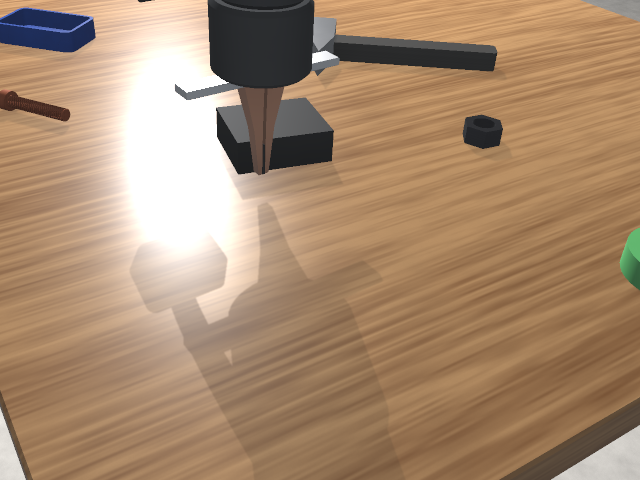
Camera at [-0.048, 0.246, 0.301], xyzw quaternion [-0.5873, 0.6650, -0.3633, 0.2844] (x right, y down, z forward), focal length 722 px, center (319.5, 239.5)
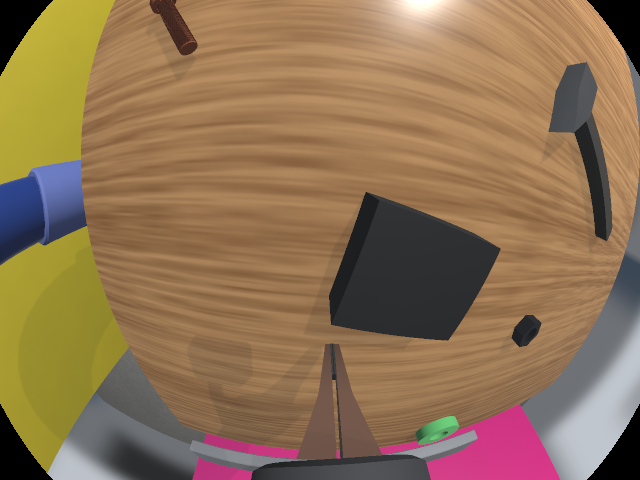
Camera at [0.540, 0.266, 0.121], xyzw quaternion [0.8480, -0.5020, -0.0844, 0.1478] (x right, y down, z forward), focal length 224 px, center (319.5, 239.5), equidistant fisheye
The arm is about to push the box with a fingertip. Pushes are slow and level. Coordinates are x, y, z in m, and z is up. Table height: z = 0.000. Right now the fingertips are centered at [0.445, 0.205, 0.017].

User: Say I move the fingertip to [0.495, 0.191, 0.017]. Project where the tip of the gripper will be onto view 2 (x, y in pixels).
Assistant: [393, 300]

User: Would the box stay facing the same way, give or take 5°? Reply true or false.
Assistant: true

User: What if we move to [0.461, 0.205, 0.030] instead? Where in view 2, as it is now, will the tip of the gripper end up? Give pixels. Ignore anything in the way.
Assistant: [346, 346]

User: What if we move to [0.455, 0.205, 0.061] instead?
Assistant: [345, 395]

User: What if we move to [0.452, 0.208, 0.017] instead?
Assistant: [332, 339]
